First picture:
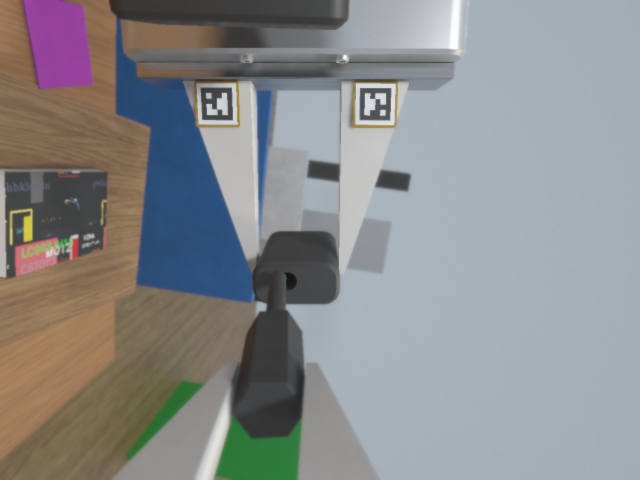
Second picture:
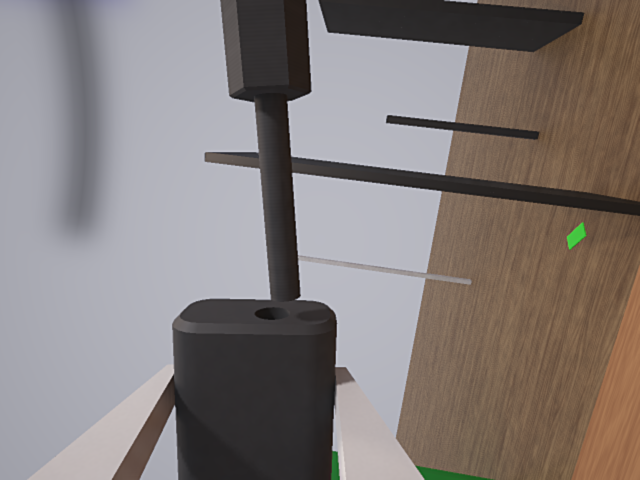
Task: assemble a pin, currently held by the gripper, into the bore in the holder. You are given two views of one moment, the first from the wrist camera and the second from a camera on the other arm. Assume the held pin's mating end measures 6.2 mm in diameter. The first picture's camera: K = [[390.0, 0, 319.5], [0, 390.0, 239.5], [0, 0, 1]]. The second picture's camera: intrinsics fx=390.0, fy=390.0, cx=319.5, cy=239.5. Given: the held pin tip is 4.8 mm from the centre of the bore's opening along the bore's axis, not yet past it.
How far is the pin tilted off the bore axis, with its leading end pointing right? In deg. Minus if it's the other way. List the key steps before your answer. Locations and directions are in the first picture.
Leading end at (277, 278)
50 mm back along its center line: (273, 352)
If it were straight, that would be at (256, 353)
The difference has a component of 15.8 px right
At about 3.93 px/mm, that's 15.8 / 3.93 = 4.0 mm
Its tail end leans asin(4.0 / 50) = 5° that way, so its leading end points left
Final answer: -5

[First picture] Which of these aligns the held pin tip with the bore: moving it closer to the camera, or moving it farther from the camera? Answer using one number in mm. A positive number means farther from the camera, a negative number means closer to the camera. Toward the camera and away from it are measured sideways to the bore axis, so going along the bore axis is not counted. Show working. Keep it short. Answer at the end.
The first picture: leading end at (277, 278), bore at (287, 281)
The second picture: leading end at (285, 296), bore at (272, 313)
Let g be the gap along the axis, d the offset away from the first picture's camera, and s the offset to the right in the first picture
s ≈ -3.7 mm
In the first picture it looks -0.4 mm out along the axis: 0.4 g + 0.92 d + 0.03 s = -0.4
In the second picture it looks 3.3 mm out along the axis: 0.94 g + 0.33 d + 0.12 s = 3.3
Solving: g = 4.8 mm, d = -2.4 mm
Final answer: 2.4

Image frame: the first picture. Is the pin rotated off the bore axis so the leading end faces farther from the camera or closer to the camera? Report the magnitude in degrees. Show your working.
If it were straight, the pin would be seen about 23° from end-on
It's seen about 22° from end-on
Its tail end leans 23 - 22 = 1° closer to the camera, so its leading end points farther from the camera
Final answer: Farther, 1°

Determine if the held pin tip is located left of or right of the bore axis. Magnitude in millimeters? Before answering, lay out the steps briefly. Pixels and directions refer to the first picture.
Leading end at (277, 278), bore at (287, 281)
Gap along the axis ≈ 4.8 mm
Pushed straight in, it lands at (279, 273)
Its miss has a component of 9.6 px left
Scale that way ≈ 2.56 px/mm
Offset = 9.6 / 2.56 = 3.8 mm
Final answer: Left, 3.8 mm
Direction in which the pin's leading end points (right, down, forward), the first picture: [-0.08, -0.29, 0.96]
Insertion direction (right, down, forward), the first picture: [0.01, -0.29, 0.96]
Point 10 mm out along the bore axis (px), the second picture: (272, 268)
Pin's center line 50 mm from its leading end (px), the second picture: (266, 35)
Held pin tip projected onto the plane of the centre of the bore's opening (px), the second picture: (285, 319)

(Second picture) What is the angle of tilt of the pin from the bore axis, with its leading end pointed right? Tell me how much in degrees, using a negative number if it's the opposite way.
5

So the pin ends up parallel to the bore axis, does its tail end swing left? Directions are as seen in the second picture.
No
